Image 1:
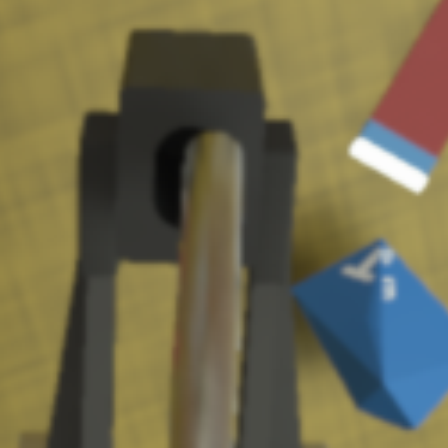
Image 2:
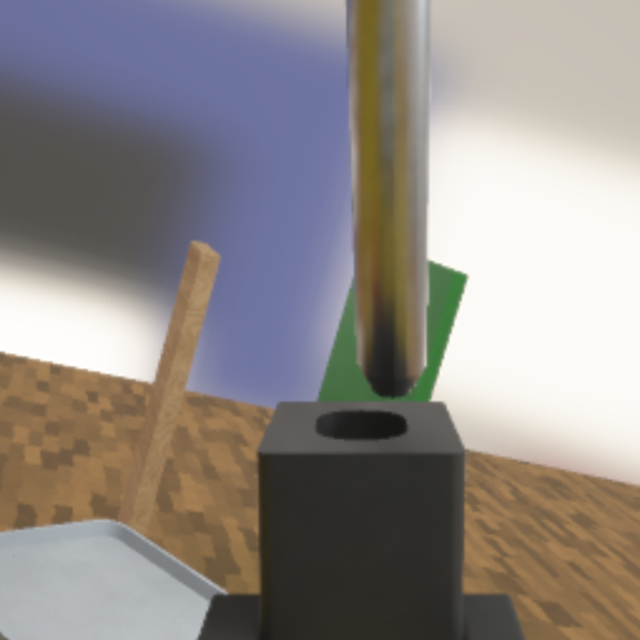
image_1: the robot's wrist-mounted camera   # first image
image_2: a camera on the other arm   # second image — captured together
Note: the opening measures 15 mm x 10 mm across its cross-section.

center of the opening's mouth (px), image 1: [188, 179]
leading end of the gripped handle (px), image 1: [215, 153]
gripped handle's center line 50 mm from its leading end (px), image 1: [202, 422]
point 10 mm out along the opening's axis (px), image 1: [188, 201]
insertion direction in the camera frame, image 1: [-0.02, -0.42, 0.91]
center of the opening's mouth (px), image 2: [361, 424]
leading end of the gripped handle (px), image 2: [390, 380]
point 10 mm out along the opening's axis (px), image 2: [361, 333]
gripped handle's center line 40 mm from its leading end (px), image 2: [387, 15]
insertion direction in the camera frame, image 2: [0.00, 0.99, 0.14]
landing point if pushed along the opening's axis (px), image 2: [390, 414]
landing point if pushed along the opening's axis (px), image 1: [214, 145]
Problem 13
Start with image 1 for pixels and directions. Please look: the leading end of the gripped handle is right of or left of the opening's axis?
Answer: right
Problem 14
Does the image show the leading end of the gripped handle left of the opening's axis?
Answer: no
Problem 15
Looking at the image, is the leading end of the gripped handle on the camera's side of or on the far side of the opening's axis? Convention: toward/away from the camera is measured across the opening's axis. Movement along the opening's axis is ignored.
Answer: camera's side
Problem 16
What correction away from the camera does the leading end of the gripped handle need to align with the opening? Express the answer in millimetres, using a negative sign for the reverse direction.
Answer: 5
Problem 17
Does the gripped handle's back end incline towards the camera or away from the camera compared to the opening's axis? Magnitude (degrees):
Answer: away, 21 deg
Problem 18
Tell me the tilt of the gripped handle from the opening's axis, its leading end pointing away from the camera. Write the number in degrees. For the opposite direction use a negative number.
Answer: -21
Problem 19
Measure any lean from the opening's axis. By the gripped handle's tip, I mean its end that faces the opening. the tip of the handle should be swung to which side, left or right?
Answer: left
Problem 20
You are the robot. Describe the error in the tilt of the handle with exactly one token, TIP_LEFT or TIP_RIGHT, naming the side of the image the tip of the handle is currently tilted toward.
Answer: TIP_RIGHT
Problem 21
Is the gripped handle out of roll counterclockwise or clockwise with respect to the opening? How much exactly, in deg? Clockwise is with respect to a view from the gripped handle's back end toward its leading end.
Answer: counterclockwise, 3 deg
